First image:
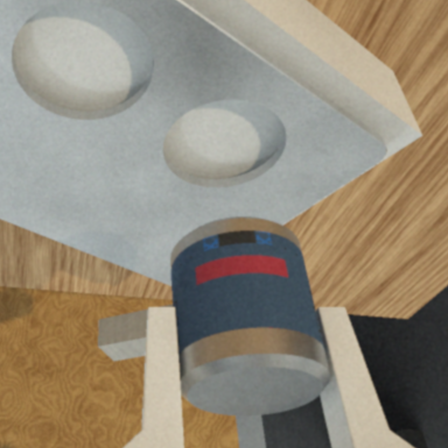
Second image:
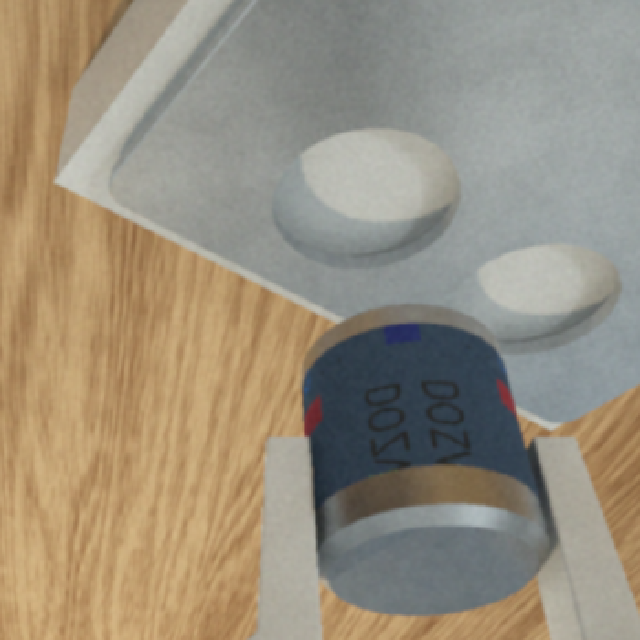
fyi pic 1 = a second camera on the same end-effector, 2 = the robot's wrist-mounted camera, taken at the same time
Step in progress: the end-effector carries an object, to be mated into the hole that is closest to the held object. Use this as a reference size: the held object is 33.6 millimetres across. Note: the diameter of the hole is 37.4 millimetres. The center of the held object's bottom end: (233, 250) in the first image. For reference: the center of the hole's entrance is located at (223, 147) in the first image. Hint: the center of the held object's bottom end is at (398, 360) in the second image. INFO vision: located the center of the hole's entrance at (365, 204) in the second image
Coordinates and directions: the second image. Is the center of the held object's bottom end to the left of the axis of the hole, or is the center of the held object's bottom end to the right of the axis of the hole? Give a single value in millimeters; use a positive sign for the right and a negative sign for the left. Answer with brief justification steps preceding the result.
Leading end at (398, 360), hole at (365, 204)
Gap along the axis ≈ 39.1 mm
Pushed straight in, it lands at (373, 206)
Its miss has a component of 7.4 px to the right
Scale that way ≈ 5.07 px/mm
Offset = 7.4 / 5.07 = 1.5 mm
=> 1.5
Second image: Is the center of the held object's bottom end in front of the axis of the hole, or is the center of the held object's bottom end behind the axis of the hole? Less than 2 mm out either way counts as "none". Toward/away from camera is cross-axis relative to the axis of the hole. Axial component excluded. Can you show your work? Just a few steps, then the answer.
The second image: leading end at (398, 360), hole at (365, 204)
The first image: leading end at (233, 250), hole at (223, 147)
Let g be the gap along the axis, d the offset away from the second image's camera, and s the offset to the right in the second image
s ≈ 1.5 mm
In the second image it looks 27.2 mm out along the axis: 0.68 g + 0.74 d = 27.2
In the first image it looks 27.2 mm out along the axis: 0.71 g - 0.7 d - 0.01 s = 27.2
Solving: g = 39.1 mm, d = 0.8 mm
=> none
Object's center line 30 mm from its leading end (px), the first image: (248, 357)
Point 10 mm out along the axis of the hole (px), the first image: (227, 171)
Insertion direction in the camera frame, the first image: [0.00, -0.80, 0.60]
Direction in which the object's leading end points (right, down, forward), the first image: [0.00, -0.80, 0.60]
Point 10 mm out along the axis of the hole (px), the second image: (371, 239)
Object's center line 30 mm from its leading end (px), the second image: (423, 520)
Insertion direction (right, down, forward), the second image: [0.00, -0.75, 0.66]
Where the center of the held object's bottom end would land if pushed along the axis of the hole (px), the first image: (218, 146)
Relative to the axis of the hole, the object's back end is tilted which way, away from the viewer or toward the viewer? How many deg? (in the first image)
0 degrees
